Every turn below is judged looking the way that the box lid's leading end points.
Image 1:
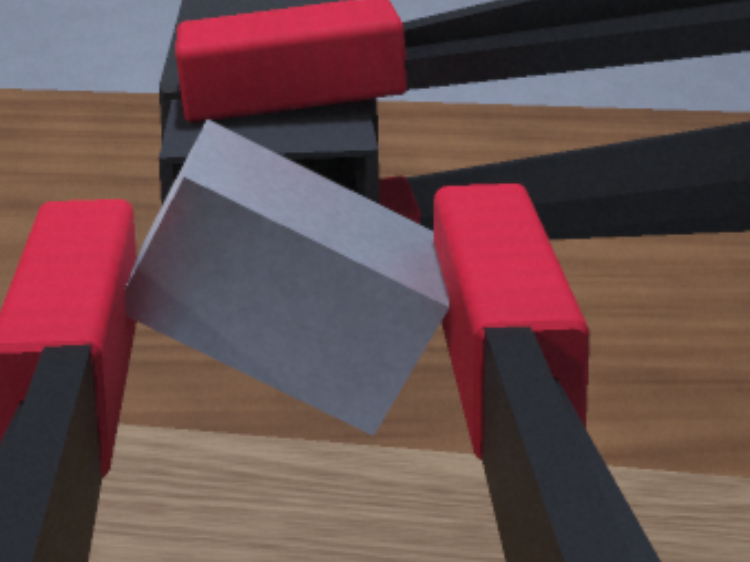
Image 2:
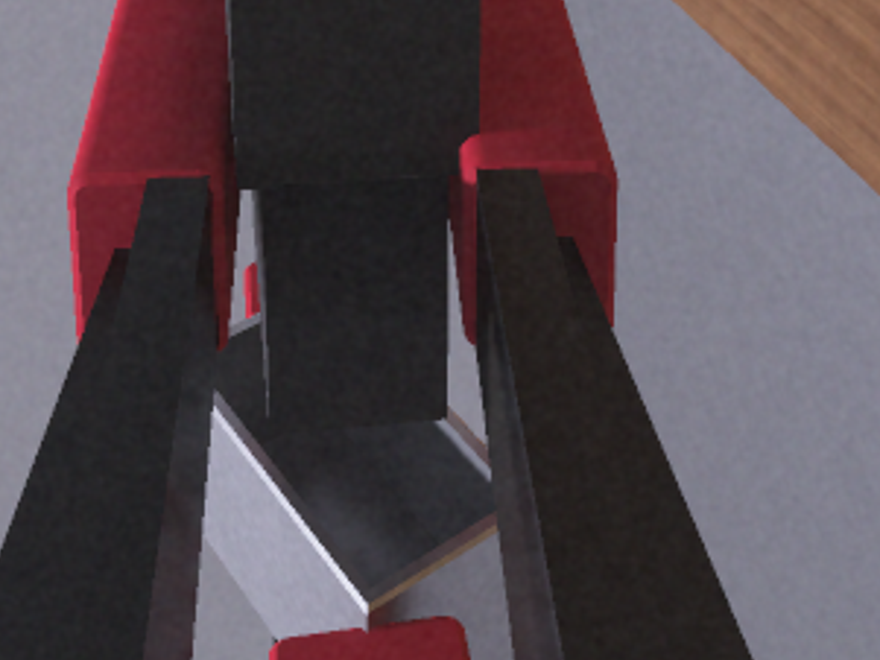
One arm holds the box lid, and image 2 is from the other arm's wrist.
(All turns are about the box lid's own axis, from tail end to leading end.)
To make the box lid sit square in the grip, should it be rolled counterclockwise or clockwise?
Counterclockwise
